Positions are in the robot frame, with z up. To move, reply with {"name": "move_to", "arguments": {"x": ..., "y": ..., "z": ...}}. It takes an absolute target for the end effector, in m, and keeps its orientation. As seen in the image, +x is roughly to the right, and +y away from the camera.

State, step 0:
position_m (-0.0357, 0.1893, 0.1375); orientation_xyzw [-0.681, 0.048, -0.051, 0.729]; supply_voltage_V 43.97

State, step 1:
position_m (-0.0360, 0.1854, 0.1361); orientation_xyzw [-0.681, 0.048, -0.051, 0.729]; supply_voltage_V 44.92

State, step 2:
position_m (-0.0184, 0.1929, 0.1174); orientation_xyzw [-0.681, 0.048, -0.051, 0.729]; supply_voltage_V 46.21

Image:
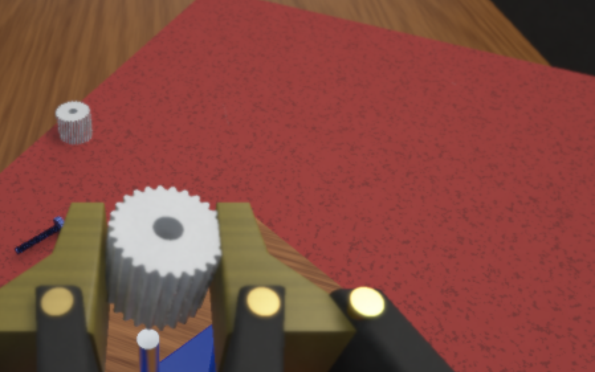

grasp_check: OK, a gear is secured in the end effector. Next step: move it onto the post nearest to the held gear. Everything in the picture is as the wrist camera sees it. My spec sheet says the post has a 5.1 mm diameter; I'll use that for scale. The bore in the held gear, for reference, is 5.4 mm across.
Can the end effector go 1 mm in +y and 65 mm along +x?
{"name": "move_to", "arguments": {"x": 0.0466, "y": 0.1939, "z": 0.1174}}
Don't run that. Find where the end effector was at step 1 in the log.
(-0.0360, 0.1854, 0.1361)
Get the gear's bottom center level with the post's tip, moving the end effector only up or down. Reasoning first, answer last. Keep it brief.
Now at (-0.0184, 0.1929, 0.1174)
Move by (0.0000, 0.0000, -0.0217)
x: -0.0184 + 0.0000 = -0.0184
y: 0.1929 + 0.0000 = 0.1929
z: 0.1174 - 0.0217 = 0.0957
So: {"name": "move_to", "arguments": {"x": -0.0184, "y": 0.1929, "z": 0.0957}}
